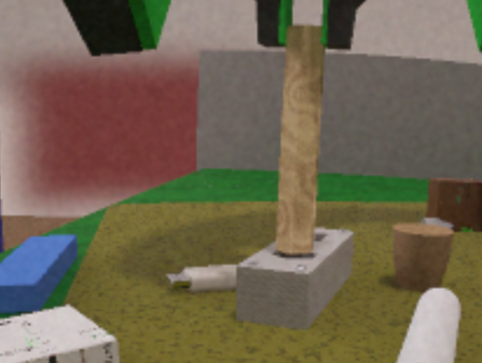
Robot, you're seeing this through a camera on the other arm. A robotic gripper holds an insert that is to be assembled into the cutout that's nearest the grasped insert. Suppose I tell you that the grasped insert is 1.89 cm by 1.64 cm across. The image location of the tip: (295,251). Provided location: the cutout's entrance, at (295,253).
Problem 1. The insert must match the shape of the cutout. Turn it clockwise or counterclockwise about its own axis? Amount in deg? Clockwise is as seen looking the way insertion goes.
Can't tell exactly from this view: probably between 23° clockwise and 5° counterclockwise. A closer look or another angle would help.

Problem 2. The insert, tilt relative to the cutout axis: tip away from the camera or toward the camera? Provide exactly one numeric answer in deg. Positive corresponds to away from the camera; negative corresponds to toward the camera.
0

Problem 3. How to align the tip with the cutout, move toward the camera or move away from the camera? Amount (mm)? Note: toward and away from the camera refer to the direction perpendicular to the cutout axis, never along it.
Can't tell exactly from this view: probably between 12.0 mm toward and 8.0 mm away. I'd look again from closer, or from another side.

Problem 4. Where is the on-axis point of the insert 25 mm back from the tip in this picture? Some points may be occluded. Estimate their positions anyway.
(297,198)

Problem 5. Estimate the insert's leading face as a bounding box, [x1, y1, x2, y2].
[278, 247, 310, 254]

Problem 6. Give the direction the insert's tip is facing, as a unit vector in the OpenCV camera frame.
[-0.06, 0.96, 0.28]

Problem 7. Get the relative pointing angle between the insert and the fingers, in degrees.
1

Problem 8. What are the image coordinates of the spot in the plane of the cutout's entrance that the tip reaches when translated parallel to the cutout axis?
(294,253)

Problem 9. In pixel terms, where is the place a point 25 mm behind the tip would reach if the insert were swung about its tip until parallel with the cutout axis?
(296,198)
